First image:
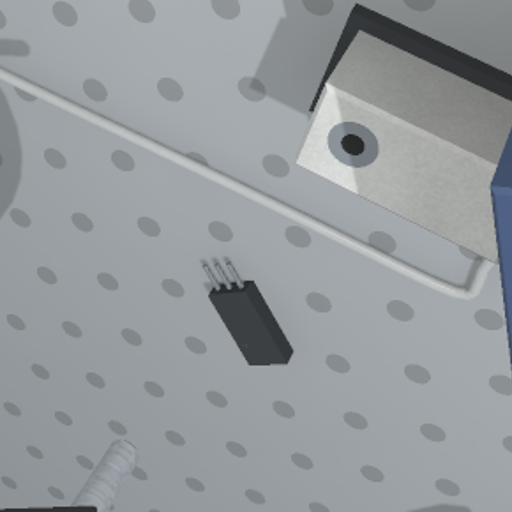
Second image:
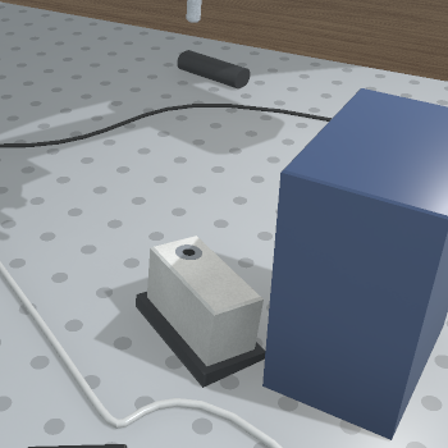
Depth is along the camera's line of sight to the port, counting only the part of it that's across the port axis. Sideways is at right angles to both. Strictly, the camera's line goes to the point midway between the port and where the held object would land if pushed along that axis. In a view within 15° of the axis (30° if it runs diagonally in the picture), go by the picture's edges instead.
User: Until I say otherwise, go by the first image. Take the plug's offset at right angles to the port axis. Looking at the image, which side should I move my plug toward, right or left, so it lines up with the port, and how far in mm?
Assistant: Right, 6 mm
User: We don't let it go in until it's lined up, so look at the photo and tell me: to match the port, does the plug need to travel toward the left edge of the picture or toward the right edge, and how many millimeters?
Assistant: Toward the right edge, 6 mm
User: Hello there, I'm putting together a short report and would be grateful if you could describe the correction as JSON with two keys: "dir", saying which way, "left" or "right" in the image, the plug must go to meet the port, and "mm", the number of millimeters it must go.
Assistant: {"dir": "right", "mm": 6}
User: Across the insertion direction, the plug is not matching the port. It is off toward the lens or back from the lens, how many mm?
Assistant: Back from the lens, 3 mm.
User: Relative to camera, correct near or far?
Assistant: Near
